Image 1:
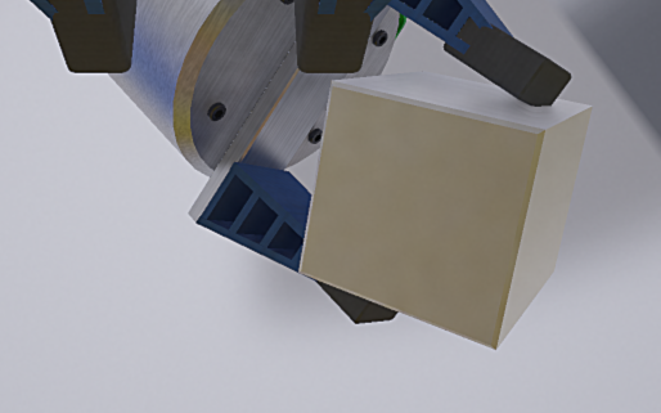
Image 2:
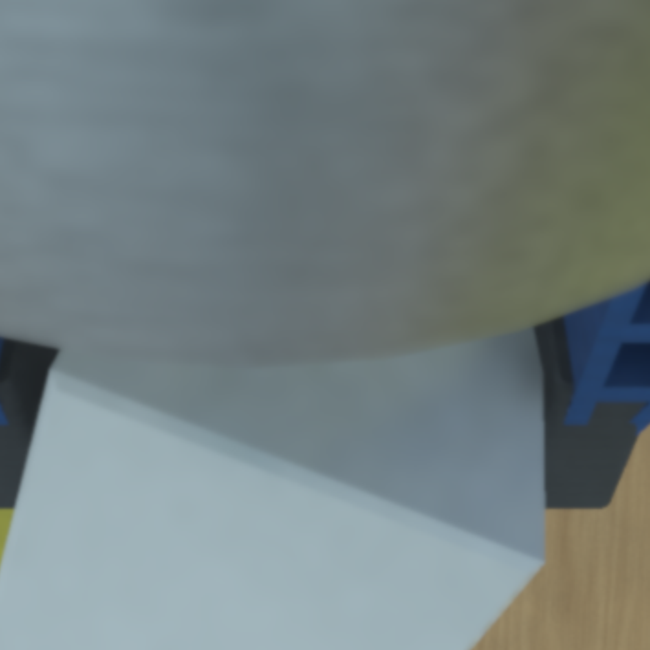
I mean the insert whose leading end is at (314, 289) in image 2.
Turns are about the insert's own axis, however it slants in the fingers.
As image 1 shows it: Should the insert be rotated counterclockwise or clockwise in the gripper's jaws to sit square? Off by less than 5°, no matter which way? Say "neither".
Clockwise

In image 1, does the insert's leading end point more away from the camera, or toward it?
Toward

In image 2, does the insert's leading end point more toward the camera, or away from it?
Away
